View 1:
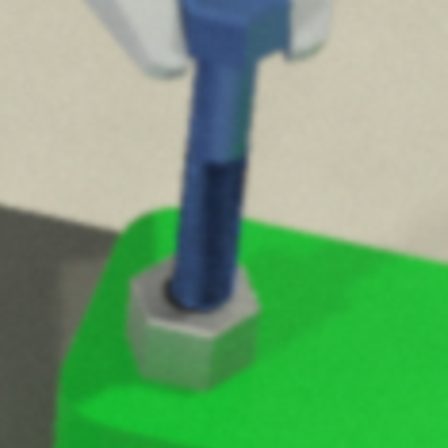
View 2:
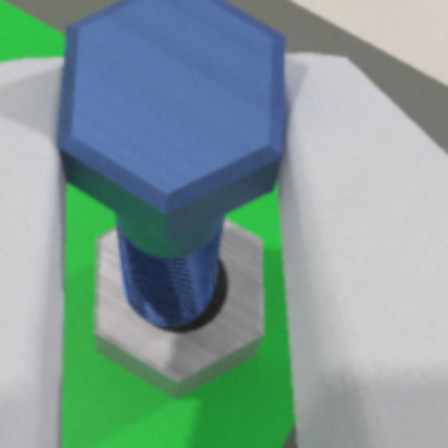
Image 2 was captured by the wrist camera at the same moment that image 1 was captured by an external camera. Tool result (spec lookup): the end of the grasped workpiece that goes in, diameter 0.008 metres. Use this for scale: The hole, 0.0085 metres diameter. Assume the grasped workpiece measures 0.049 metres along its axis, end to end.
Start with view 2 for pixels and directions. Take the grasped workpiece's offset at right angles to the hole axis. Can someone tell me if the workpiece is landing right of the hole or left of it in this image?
It's landing left of it.
